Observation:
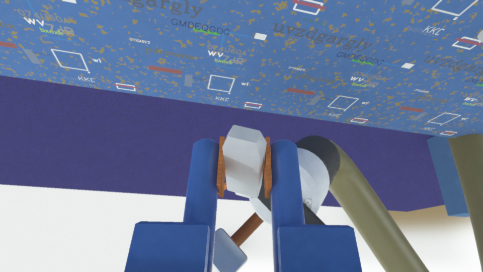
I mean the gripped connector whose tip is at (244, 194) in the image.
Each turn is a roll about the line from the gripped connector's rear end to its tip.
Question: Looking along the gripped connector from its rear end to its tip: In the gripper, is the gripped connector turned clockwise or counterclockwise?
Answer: Clockwise
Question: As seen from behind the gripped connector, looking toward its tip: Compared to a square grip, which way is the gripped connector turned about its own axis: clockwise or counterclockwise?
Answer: Clockwise
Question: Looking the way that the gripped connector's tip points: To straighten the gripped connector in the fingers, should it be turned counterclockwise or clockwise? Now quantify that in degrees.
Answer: 15° counterclockwise
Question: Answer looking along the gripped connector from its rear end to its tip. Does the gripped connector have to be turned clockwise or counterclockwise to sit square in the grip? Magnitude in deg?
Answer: 15° counterclockwise
